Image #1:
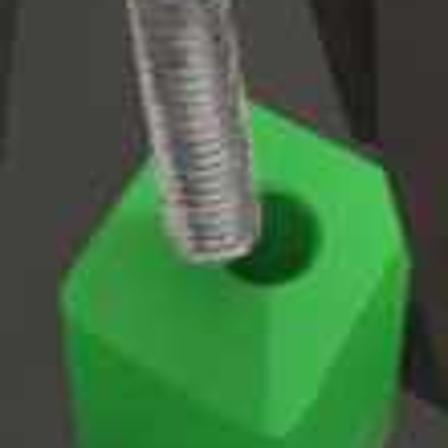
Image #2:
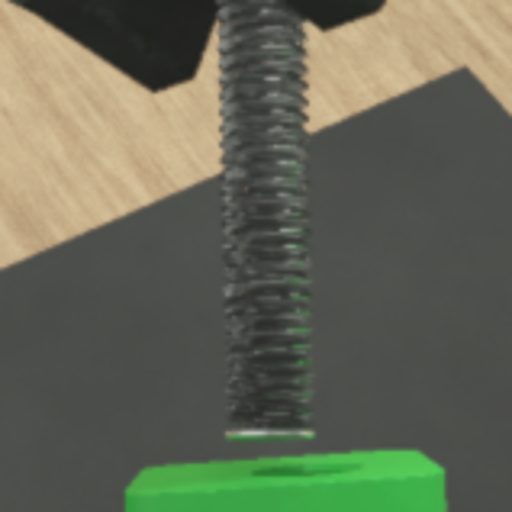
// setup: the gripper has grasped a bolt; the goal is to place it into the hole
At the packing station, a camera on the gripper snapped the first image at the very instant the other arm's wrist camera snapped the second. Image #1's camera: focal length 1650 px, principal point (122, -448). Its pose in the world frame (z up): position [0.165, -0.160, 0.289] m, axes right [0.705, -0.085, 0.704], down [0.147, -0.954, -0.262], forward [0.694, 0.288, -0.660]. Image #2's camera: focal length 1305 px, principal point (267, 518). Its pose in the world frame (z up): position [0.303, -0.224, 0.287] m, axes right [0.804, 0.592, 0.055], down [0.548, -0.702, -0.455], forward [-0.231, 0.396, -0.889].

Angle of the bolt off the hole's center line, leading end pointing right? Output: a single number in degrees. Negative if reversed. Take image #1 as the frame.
5
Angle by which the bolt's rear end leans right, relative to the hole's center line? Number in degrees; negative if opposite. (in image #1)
-5
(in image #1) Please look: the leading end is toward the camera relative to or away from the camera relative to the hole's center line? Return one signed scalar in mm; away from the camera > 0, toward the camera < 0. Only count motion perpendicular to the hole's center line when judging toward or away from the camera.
-1.0
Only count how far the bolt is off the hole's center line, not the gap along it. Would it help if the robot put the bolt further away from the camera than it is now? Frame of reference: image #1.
Yes
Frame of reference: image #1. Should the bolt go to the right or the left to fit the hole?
It should go to the right.
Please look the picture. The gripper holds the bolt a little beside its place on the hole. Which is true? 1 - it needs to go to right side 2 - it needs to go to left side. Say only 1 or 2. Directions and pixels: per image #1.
1
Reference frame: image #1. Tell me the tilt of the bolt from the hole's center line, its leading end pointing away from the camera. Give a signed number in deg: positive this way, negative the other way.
-6
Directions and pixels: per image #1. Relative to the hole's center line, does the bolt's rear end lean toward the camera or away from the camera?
Away
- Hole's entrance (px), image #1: (264, 233)
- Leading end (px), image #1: (213, 225)
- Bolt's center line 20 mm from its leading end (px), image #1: (187, 54)
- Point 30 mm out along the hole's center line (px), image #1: (266, 5)
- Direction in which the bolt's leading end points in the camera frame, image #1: [0.13, 0.86, 0.50]
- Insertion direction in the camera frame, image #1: [0.05, 0.80, 0.60]
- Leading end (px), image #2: (270, 438)
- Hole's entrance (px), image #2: (307, 469)
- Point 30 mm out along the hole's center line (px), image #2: (284, 103)
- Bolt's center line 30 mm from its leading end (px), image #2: (263, 91)
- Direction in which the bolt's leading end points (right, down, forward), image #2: [0.02, 1.00, 0.01]
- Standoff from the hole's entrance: 2.6 mm
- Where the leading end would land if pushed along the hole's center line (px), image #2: (272, 468)
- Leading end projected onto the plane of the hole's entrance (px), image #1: (214, 242)
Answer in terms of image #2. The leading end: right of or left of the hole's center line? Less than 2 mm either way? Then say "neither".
Left
